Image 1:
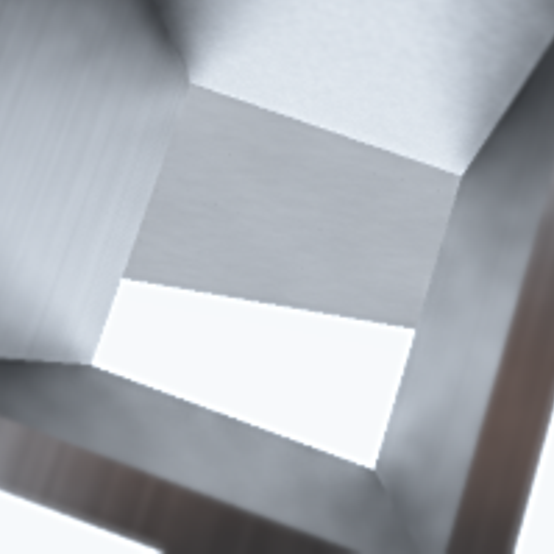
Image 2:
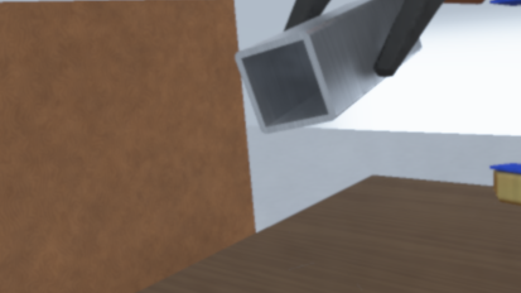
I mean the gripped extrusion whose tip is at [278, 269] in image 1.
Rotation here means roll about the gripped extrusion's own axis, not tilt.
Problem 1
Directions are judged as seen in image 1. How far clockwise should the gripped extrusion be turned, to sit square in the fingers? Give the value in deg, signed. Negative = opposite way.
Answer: -19
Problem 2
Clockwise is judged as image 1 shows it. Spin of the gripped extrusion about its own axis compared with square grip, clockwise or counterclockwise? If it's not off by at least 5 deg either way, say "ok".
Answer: Clockwise
